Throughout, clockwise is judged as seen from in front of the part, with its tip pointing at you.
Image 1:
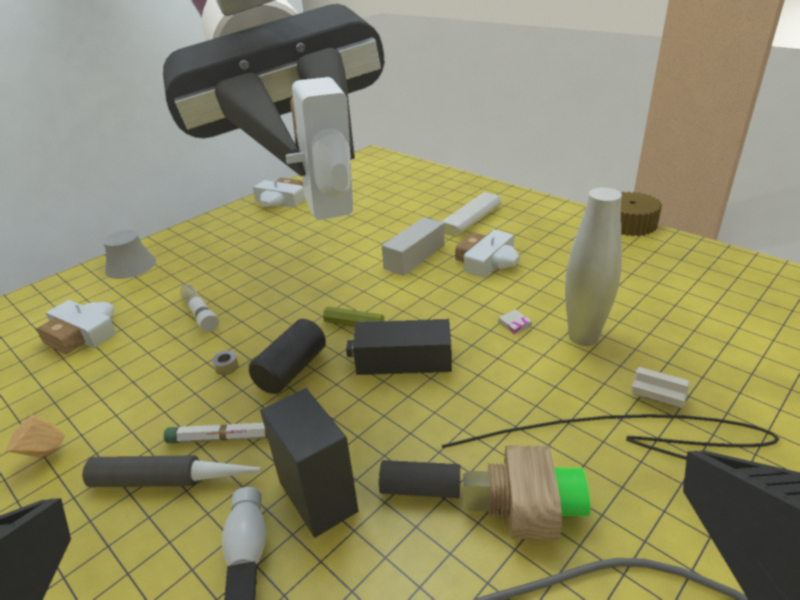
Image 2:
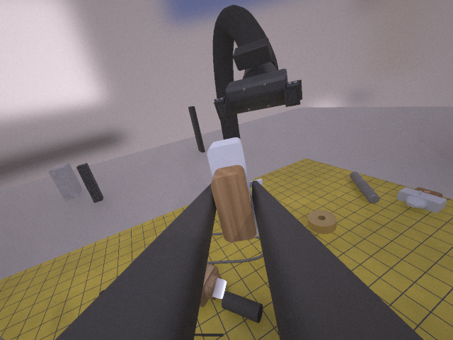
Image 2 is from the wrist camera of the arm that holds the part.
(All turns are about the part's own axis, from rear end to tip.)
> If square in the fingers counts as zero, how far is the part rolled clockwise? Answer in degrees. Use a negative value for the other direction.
10.7
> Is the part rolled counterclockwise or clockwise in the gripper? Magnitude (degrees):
10.7° clockwise
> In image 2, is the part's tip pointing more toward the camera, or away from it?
Away
